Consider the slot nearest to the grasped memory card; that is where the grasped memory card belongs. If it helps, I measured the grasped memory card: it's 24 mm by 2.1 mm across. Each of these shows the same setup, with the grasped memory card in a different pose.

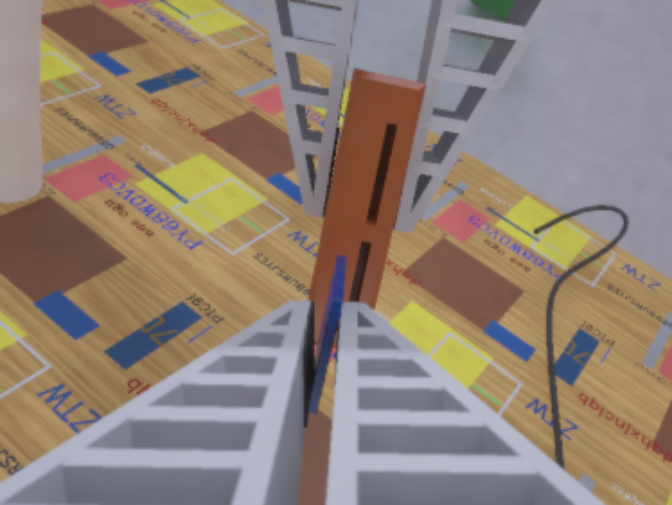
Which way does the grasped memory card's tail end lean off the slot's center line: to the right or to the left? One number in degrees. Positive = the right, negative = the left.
0
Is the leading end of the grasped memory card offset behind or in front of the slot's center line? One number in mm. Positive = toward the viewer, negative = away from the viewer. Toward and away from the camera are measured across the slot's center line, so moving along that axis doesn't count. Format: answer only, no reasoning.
-0.9
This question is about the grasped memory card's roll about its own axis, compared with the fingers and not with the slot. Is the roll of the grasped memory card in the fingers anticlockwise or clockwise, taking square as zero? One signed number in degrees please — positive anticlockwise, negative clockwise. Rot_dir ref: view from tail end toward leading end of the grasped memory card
-12
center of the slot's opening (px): (356, 288)

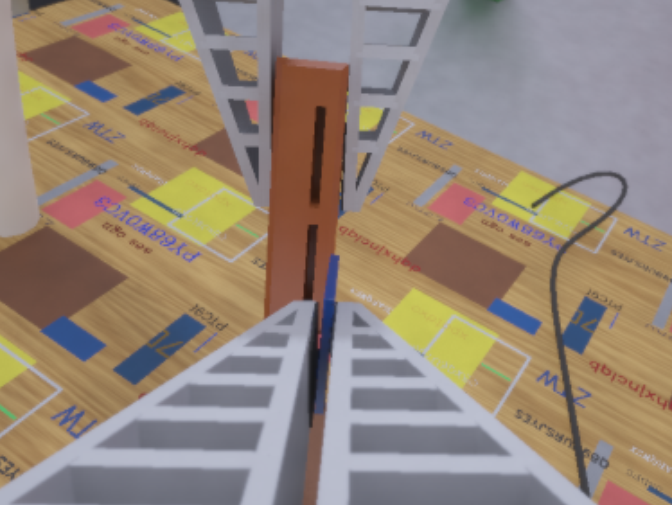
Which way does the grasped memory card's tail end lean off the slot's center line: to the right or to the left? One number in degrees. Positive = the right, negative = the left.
0
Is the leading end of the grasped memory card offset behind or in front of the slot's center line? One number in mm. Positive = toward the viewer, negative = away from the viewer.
-2.3
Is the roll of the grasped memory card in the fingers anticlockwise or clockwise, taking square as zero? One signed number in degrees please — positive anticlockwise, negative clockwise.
-4
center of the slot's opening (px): (309, 271)

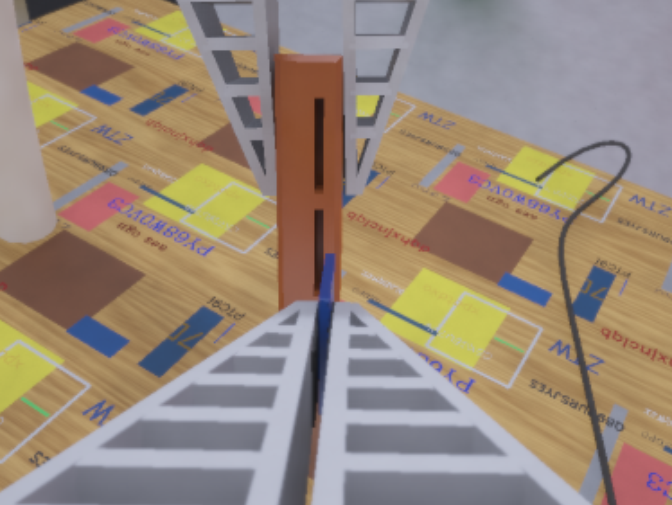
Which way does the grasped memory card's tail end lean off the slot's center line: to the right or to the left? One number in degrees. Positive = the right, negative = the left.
0
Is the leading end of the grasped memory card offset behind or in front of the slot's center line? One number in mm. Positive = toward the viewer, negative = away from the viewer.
-3.2
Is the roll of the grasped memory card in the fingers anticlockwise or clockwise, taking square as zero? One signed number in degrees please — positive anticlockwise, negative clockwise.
0
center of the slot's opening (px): (318, 253)

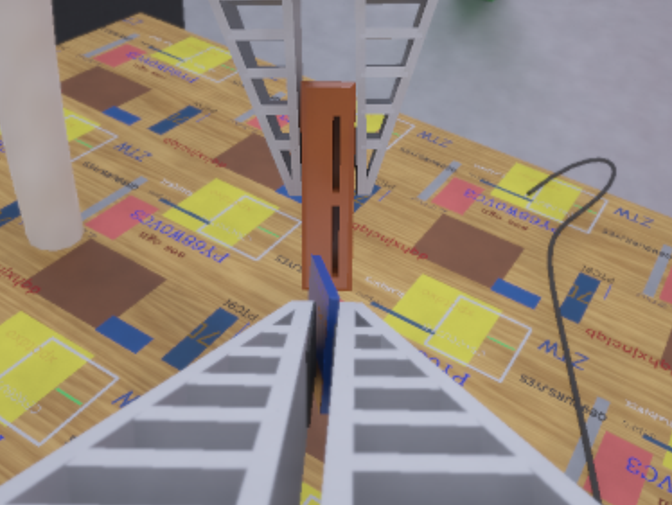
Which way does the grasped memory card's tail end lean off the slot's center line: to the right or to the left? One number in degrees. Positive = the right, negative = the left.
10
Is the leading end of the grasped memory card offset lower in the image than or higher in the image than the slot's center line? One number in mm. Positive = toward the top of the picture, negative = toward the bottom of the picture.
1.8
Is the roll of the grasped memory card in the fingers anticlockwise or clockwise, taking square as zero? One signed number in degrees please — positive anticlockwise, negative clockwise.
-4
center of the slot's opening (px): (335, 242)

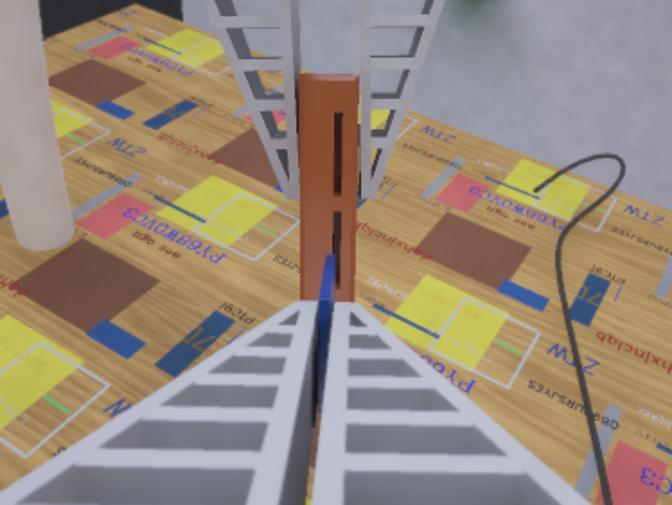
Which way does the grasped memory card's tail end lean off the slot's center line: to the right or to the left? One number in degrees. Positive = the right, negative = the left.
0
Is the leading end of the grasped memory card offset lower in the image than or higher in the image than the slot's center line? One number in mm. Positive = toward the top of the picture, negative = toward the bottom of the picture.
0.0
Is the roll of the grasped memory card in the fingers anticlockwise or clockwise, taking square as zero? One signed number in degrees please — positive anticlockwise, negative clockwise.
0
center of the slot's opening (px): (336, 251)

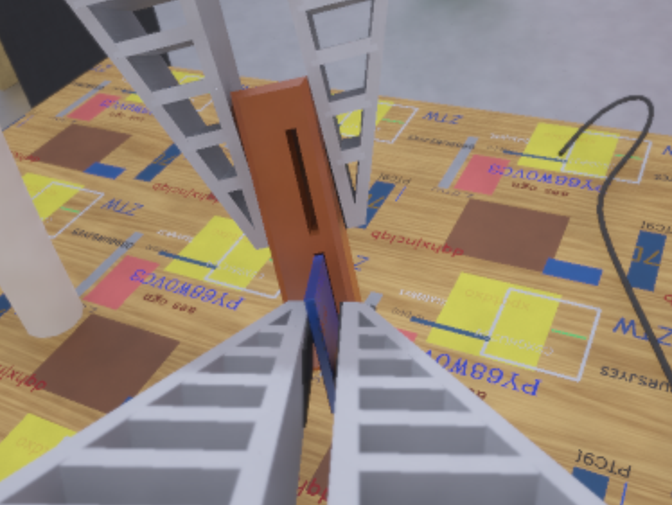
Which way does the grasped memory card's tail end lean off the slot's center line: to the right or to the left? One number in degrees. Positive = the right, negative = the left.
0
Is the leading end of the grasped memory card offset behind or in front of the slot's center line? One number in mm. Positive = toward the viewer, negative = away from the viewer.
0.0
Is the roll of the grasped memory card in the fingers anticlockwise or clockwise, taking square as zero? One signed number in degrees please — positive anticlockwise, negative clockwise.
13
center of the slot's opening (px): (330, 301)
